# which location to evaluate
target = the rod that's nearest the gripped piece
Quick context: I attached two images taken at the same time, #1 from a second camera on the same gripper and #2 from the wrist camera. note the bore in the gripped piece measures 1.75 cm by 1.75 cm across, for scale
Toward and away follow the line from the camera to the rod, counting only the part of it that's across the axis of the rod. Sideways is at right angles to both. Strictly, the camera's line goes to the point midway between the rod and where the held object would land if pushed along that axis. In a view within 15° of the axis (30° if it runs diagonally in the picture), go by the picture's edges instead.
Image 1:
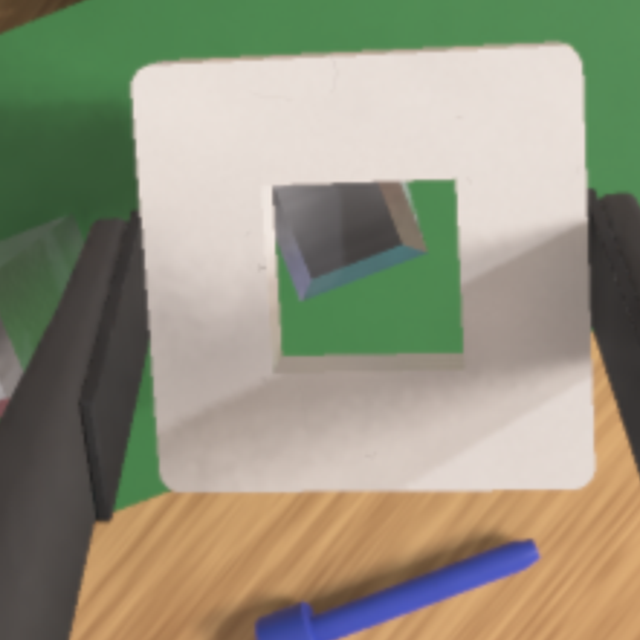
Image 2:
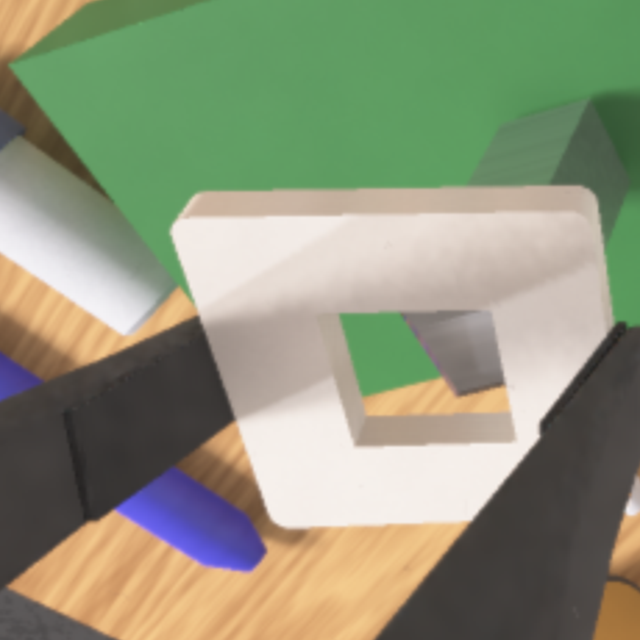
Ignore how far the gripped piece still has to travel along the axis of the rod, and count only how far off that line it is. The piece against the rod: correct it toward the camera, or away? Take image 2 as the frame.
away
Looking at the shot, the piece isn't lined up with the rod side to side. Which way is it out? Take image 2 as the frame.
Left
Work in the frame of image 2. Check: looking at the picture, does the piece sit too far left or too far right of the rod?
Too far left
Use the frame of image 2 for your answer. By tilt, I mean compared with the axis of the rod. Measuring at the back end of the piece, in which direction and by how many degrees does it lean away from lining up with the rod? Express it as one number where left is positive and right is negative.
-4°
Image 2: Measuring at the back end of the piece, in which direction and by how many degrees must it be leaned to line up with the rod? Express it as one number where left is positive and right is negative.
+4°
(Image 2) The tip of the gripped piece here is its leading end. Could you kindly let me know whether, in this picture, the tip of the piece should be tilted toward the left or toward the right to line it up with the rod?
The tip should be tilted toward the right.
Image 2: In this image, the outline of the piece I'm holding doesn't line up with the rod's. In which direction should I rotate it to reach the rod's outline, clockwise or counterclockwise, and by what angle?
Counterclockwise, 19°.
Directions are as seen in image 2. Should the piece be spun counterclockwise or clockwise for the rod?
Counterclockwise
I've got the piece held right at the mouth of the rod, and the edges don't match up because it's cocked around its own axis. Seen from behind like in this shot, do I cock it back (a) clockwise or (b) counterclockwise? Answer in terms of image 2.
b
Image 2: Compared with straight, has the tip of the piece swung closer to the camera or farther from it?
farther
